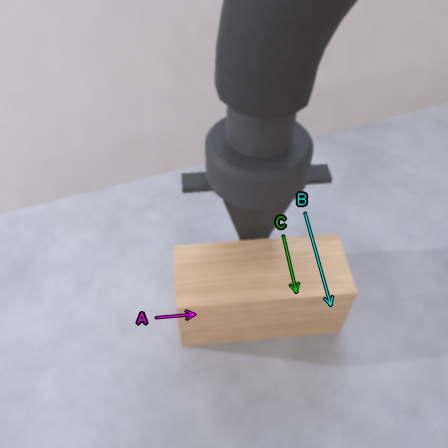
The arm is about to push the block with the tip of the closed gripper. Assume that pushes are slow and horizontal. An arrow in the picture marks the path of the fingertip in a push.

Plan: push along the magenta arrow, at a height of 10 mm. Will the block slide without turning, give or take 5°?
Yes.
